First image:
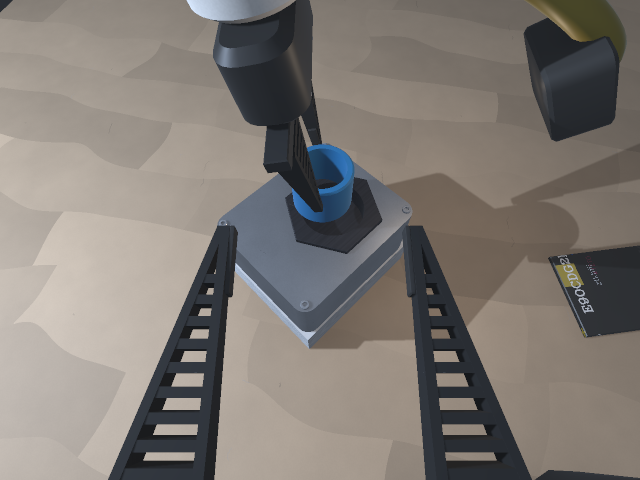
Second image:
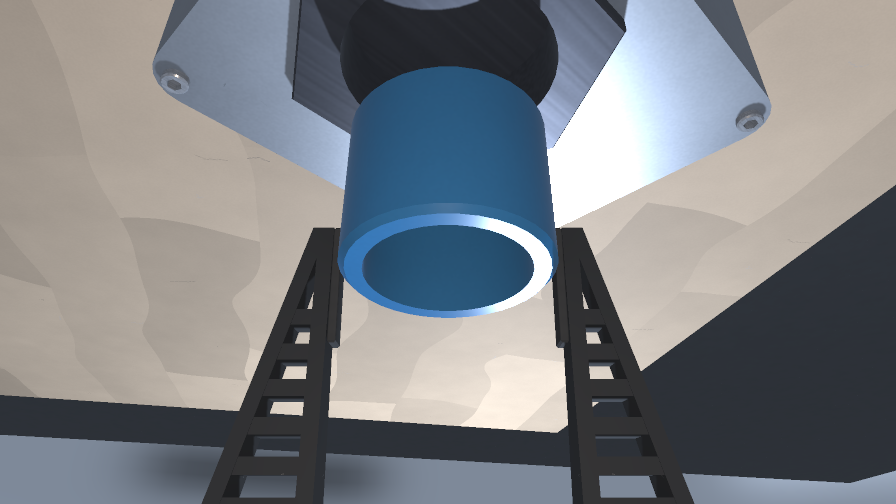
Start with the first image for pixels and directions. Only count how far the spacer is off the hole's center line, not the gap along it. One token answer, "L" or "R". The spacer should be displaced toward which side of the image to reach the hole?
R

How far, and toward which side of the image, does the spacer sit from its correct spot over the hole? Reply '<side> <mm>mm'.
left 6.9mm
